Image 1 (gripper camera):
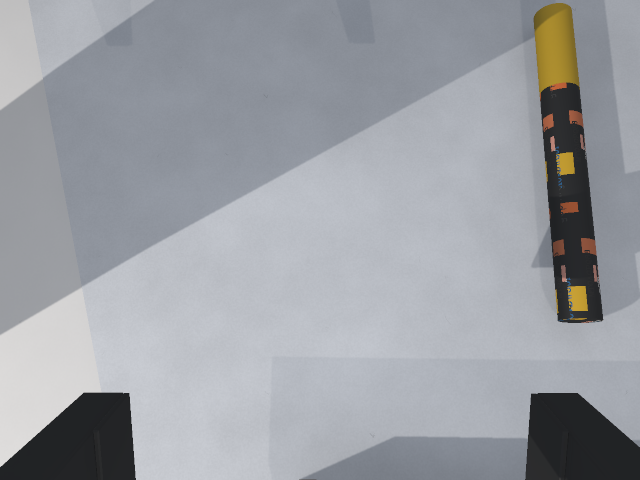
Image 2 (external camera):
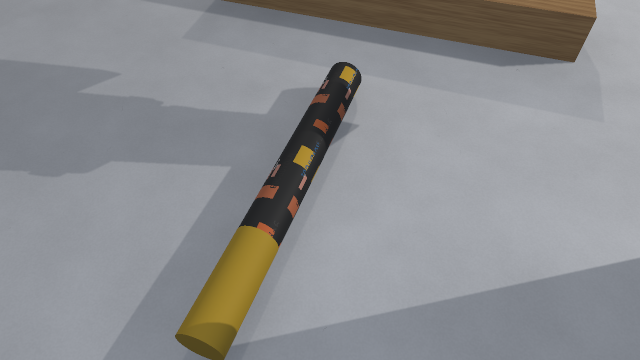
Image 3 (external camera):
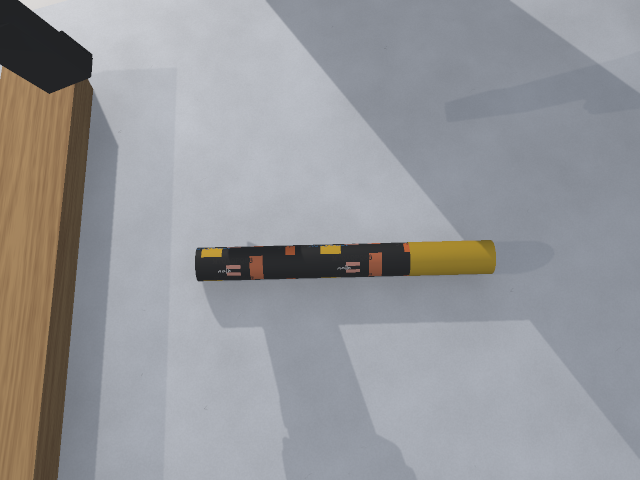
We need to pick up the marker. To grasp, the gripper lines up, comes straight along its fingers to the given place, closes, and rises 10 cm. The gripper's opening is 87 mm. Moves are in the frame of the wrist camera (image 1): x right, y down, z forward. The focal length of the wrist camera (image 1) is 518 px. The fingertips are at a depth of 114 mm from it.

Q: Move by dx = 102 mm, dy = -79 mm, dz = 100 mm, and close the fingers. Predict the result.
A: It's held firmly, and lifts cleanly.
